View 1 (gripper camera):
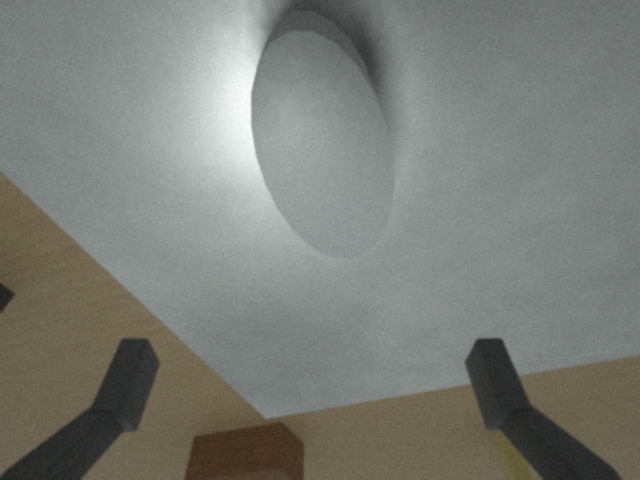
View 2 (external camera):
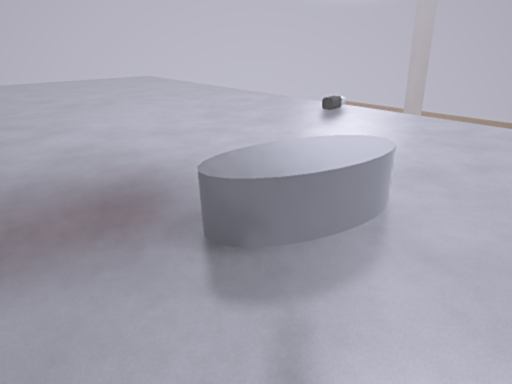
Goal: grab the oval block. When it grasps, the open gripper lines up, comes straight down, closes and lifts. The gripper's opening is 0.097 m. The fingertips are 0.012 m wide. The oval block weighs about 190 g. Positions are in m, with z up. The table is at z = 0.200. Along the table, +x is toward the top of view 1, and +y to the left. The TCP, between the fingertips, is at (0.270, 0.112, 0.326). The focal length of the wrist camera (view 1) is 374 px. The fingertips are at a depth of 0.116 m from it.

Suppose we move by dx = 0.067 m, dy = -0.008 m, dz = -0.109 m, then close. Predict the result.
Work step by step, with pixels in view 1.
Open fingertips: (213, 22) and (450, 25)
Their height above the table: 0.017 m
Way in: clear.
The fingers overlap it by 0.019 m from their tips.
They only catch its edge, so the first finger pushes it aside.
Answer: A finger catches its edge, and pushes it aside.
